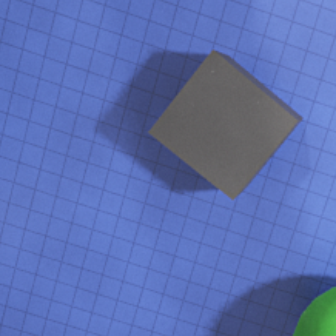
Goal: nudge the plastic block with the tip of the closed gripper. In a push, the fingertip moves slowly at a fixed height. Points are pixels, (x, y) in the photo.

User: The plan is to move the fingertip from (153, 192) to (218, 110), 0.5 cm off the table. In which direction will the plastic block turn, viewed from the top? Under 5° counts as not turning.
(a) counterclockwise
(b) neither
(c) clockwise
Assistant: c

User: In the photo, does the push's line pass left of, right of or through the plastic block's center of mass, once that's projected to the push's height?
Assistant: Left of it

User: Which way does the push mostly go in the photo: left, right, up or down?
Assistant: up
